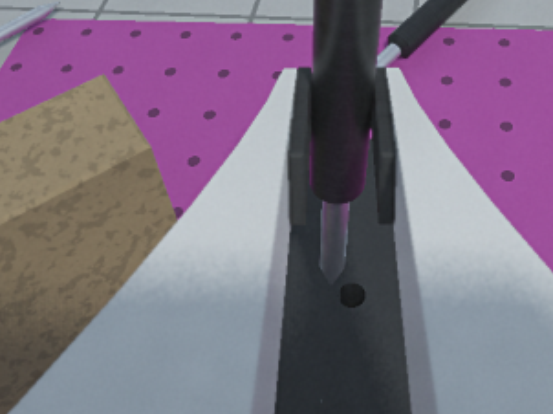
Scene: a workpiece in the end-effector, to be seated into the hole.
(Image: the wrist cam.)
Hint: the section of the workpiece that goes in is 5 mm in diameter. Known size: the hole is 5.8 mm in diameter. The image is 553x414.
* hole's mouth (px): [351, 295]
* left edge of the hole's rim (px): [338, 295]
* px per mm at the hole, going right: 4.7
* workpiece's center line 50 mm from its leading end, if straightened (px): [329, 116]
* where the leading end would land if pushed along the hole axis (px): [331, 305]
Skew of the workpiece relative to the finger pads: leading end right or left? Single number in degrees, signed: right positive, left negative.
-2
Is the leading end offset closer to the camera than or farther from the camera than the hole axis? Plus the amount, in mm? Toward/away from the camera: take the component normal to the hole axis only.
closer, 2.4 mm
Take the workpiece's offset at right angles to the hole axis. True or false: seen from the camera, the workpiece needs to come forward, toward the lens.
False
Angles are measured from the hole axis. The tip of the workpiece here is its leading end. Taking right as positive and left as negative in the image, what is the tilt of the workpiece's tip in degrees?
-2°
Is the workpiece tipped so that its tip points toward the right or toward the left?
Its tip points toward the left.
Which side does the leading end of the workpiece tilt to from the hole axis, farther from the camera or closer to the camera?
farther
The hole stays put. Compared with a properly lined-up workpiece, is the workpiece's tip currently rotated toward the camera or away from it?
The tip is rotated 2° away from the camera.
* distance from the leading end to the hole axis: 4.9 mm
